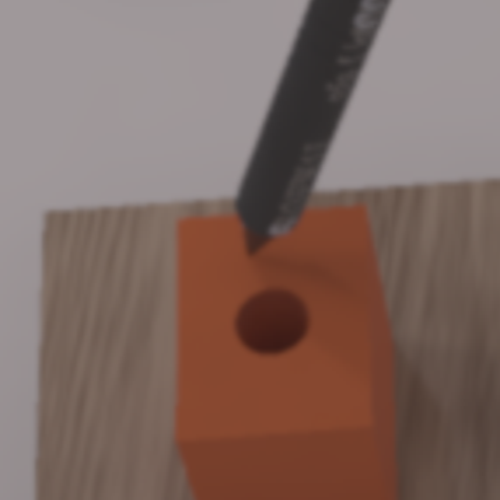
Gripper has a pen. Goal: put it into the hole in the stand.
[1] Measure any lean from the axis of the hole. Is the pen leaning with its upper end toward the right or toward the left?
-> Its upper end is leaning toward the right.

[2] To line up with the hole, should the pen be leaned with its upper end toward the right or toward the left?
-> Its upper end should be leaned toward the left.

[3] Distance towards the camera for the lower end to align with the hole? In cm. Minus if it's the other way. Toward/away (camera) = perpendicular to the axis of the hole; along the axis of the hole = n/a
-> +1.26

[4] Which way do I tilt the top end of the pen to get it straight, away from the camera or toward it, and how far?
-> Away from the camera, 8 degrees

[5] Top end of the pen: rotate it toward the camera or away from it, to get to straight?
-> Away

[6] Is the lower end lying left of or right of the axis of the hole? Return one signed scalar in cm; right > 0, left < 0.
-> -0.08

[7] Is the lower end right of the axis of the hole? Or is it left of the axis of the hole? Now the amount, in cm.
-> left, 0.08 cm

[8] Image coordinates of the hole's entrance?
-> [272, 321]

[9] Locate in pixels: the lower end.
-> [249, 253]

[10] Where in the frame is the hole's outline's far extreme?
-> [264, 289]

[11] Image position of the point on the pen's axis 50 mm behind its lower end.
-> [308, 105]

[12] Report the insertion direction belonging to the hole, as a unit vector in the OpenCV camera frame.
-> [-0.01, 0.54, 0.84]

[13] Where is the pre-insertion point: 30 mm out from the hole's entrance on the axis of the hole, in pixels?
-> [247, 225]

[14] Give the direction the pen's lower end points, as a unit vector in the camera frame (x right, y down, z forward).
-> [-0.30, 0.47, 0.83]

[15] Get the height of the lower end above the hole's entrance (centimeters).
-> 0.03 cm

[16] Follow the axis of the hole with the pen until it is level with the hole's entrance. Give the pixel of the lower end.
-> [249, 254]
